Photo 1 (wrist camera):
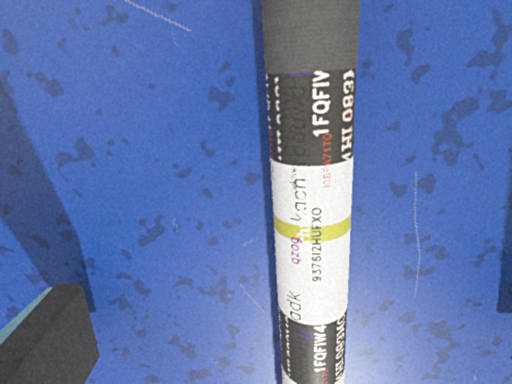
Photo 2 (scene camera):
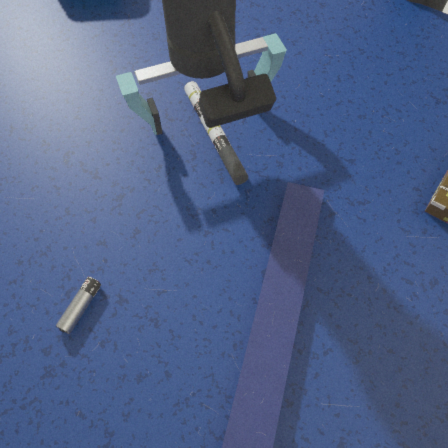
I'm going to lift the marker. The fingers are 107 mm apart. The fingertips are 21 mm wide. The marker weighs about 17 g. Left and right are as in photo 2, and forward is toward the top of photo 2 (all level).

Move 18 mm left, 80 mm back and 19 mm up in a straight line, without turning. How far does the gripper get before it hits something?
All the way
